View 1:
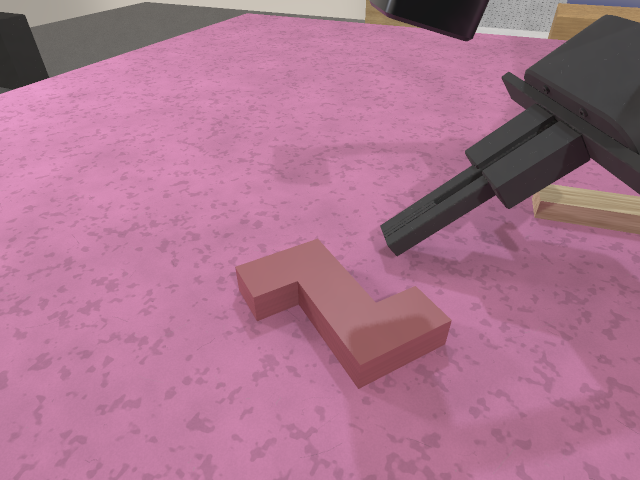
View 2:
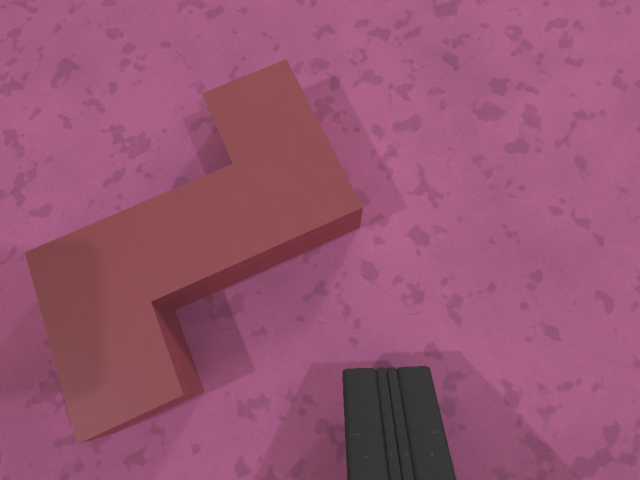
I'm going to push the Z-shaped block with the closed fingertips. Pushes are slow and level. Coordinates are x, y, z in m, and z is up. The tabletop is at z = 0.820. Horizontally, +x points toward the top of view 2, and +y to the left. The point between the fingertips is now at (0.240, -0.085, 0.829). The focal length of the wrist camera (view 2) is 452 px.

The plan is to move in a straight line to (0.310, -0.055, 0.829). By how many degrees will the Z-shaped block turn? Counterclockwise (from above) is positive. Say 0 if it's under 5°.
38

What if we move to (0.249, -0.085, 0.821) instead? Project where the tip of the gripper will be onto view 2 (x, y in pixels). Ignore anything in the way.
(381, 346)
